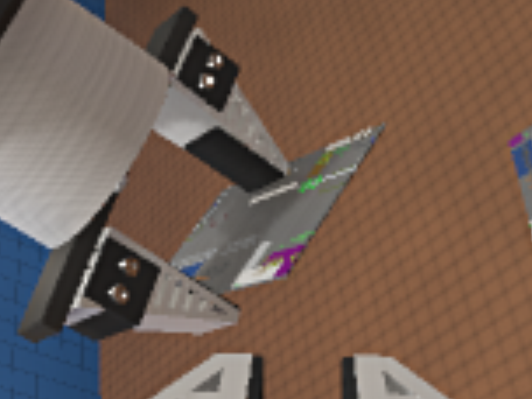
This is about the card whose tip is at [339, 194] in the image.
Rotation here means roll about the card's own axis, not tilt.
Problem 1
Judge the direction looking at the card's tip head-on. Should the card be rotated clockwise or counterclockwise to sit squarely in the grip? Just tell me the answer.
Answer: Counterclockwise
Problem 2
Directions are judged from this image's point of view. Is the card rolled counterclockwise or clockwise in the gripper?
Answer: Clockwise
